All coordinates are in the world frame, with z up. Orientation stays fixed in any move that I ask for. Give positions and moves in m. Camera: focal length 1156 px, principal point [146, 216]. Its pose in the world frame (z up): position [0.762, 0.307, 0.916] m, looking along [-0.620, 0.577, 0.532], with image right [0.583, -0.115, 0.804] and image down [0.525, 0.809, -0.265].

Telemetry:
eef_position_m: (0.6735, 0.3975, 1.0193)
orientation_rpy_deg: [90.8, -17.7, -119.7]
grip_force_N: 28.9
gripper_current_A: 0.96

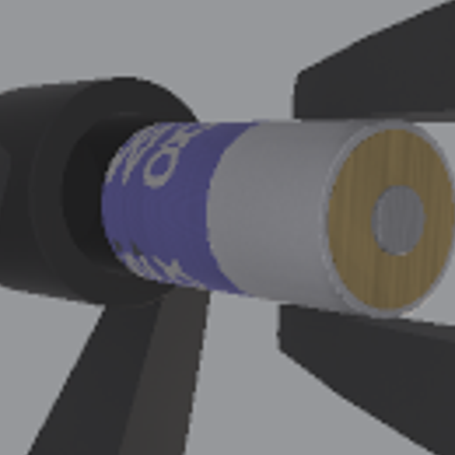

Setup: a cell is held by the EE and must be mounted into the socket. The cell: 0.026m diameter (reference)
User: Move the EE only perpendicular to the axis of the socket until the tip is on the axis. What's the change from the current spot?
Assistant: (-0.0008, -0.0014, -0.0011)
